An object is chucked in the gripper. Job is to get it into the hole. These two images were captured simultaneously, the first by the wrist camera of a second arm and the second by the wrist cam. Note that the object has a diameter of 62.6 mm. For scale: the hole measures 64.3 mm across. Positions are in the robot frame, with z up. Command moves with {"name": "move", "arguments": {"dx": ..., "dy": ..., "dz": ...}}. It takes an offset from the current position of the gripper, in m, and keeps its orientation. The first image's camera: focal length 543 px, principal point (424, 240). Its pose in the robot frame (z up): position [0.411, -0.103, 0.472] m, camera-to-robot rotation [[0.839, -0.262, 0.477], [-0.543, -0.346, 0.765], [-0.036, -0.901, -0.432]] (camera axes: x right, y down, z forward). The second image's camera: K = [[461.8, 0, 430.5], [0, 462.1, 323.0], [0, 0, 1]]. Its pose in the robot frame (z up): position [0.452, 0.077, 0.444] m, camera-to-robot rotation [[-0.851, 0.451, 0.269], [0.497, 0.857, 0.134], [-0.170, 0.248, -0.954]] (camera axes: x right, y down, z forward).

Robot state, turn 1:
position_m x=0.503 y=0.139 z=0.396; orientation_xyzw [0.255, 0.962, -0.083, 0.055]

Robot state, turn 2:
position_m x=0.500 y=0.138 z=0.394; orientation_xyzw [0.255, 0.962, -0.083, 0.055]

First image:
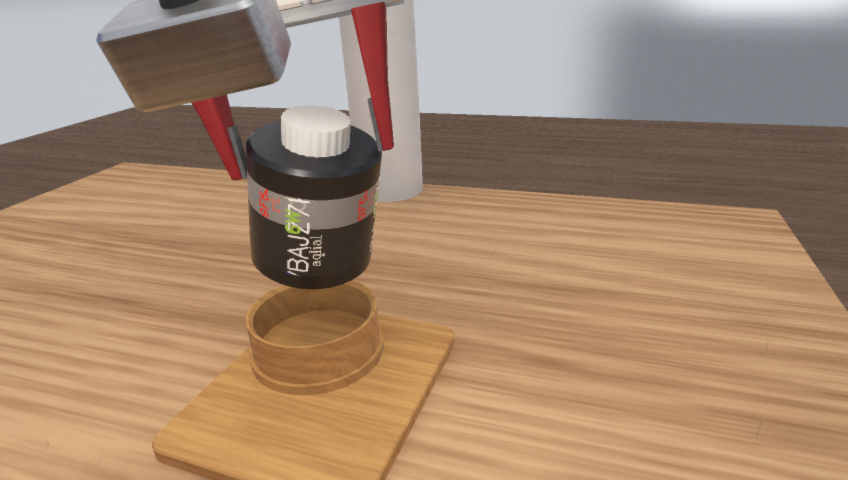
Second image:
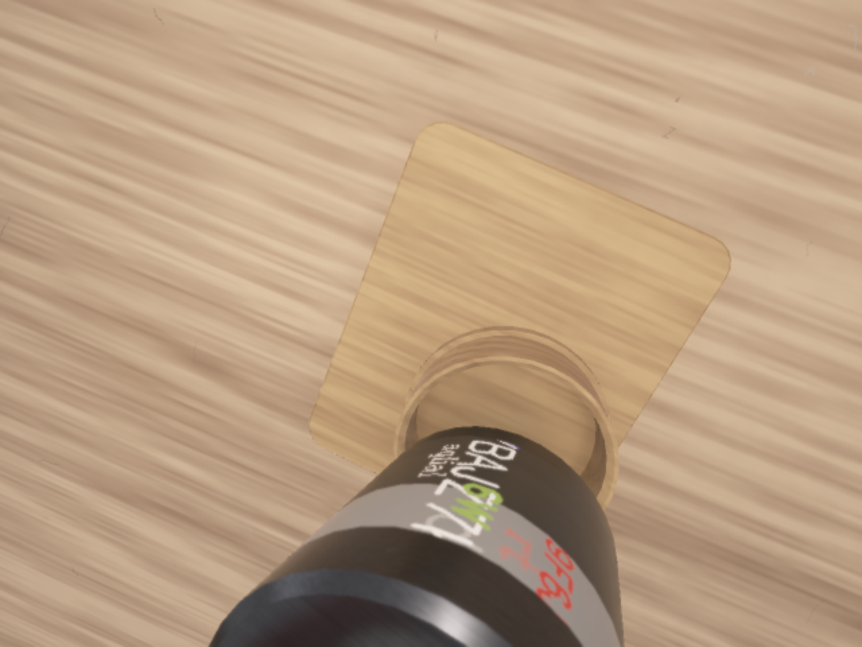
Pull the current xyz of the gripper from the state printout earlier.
x=0.500 y=0.138 z=0.394
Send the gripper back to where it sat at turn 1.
{"name": "move", "arguments": {"dx": 0.003, "dy": 0.001, "dz": 0.002}}
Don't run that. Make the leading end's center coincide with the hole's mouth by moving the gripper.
{"name": "move", "arguments": {"dx": -0.005, "dy": -0.003, "dz": -0.031}}
